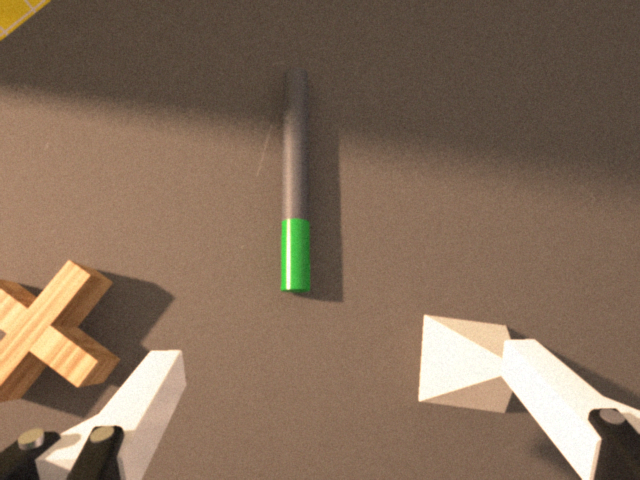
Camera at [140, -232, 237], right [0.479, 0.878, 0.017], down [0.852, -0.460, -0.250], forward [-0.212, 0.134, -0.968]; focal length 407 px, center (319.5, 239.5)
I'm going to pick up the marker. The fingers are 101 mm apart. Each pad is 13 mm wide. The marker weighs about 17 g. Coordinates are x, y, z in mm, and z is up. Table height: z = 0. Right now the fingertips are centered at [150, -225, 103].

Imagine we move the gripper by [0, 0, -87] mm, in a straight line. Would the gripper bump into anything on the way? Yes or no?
Yes
